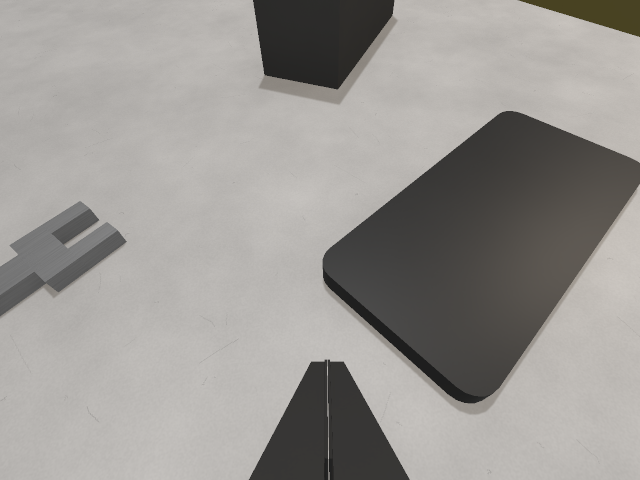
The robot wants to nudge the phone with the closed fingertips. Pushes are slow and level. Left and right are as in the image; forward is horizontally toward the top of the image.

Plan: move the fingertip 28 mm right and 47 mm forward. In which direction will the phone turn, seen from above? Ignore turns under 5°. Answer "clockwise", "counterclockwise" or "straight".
clockwise

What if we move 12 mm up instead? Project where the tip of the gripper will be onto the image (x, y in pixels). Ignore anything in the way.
(327, 362)

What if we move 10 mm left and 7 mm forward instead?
(296, 355)
